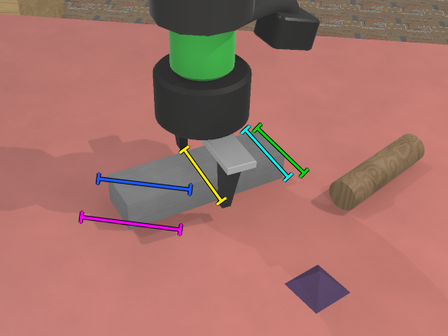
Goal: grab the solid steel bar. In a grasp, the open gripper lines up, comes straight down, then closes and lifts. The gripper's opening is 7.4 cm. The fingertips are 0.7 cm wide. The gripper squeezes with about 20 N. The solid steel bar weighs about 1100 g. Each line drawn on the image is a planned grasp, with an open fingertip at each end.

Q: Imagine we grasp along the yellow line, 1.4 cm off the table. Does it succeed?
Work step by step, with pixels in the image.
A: Open fingertips: (184, 149) and (221, 201)
Way in: clear.
The fingers overlap it by 1.1 cm from their tips.
Width at the pads: 4.1 cm
Once gripped, the pads press on it head-on.
Weight: about 1100 g
Center of mass: (198, 176), 0.3 cm horizontally from the middle of where it's gripped
The pads can hold that.
Answer: Yes
